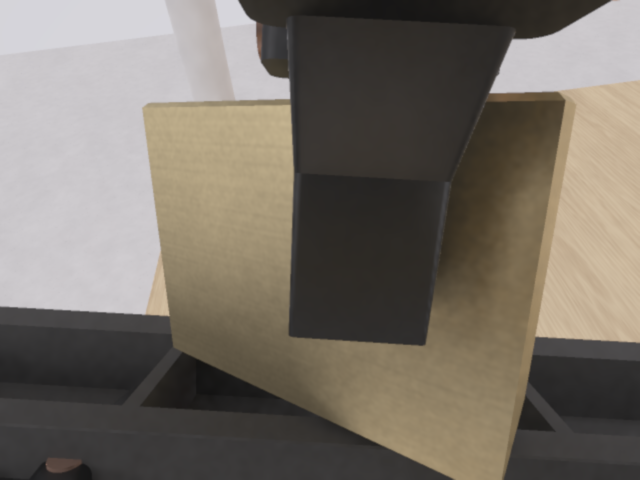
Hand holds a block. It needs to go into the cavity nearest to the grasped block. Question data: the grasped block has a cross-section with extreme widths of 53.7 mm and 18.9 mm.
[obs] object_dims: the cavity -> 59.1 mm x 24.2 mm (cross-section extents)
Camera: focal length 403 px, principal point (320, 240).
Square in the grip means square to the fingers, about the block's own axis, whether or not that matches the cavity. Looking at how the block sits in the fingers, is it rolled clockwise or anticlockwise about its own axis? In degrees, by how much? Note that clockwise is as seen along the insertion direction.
31.8° clockwise
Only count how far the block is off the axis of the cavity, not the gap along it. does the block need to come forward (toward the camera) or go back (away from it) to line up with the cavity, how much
back, 4.0 mm
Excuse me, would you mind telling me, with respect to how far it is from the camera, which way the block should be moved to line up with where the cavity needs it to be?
Farther from the camera
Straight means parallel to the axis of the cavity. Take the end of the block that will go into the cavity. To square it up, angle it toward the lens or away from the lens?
Toward the lens
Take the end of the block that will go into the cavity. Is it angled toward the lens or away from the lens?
Away from the lens
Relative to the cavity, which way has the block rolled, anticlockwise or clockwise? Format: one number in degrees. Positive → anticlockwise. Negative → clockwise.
-31.6
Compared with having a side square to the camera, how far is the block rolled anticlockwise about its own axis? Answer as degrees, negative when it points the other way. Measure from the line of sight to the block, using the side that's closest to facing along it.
-31.8
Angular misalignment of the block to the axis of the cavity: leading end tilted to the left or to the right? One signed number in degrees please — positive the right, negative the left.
2.5
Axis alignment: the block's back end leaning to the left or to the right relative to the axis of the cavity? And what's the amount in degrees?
2.5° left
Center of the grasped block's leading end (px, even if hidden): (330, 374)
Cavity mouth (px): (343, 374)
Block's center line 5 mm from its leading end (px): (331, 346)
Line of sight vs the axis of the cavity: 60.9°
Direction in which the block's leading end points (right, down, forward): [0.01, 0.95, 0.30]
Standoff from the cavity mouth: 2.2 mm
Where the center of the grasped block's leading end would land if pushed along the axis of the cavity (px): (330, 386)
